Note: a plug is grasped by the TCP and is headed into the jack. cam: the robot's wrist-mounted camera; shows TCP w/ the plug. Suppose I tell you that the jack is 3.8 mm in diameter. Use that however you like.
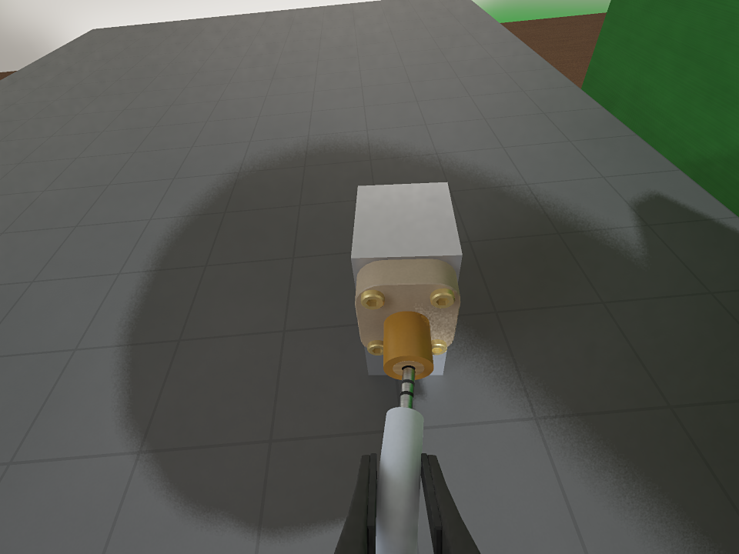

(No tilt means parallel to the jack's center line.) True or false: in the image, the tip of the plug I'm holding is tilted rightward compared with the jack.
True
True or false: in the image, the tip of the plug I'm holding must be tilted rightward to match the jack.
False
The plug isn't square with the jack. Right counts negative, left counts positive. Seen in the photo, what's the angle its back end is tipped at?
7°
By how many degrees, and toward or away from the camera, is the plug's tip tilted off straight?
7 degrees, away from the camera.
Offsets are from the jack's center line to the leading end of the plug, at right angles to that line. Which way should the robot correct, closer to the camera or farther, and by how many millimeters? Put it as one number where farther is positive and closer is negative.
+2 mm
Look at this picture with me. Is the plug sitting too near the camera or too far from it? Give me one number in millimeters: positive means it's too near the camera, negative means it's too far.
+2 mm
